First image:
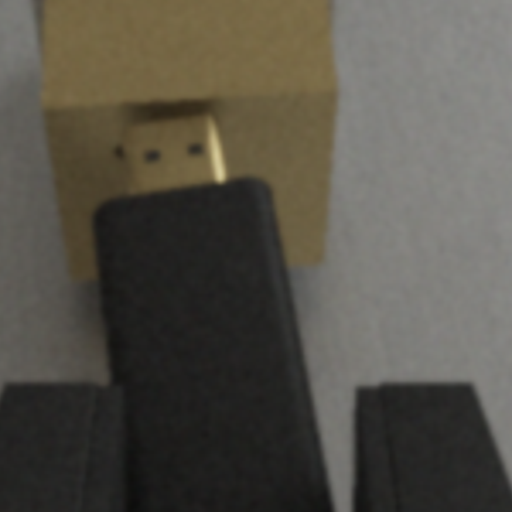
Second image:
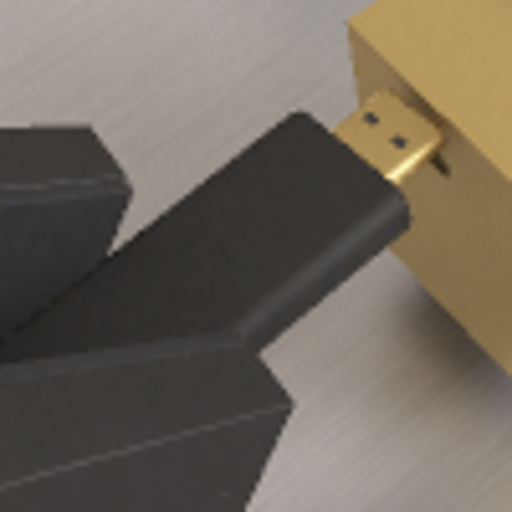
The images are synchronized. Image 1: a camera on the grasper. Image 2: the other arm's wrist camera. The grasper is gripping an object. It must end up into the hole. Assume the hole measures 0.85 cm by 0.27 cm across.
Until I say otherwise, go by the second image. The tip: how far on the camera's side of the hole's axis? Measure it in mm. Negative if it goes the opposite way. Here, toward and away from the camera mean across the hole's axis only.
4.4
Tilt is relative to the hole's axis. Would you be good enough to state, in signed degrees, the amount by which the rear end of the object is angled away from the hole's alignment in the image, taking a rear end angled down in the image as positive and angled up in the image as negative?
+7°
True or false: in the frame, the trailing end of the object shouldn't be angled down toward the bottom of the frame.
True
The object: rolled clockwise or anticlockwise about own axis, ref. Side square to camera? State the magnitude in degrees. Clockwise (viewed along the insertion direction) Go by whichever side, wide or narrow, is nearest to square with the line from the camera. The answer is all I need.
Anticlockwise, 34°
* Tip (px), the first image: [169, 124]
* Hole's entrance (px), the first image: [162, 149]
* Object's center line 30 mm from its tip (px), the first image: [226, 492]
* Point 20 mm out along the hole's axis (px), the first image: [171, 373]
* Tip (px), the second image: [415, 116]
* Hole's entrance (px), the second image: [420, 143]
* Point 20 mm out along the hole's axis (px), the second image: [229, 263]
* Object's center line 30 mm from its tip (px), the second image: [143, 336]
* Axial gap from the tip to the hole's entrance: 0.6 mm
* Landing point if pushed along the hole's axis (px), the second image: [421, 113]
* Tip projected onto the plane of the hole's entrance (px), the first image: [169, 119]
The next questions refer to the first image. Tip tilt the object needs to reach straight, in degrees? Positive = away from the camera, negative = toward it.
+3°
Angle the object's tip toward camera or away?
away
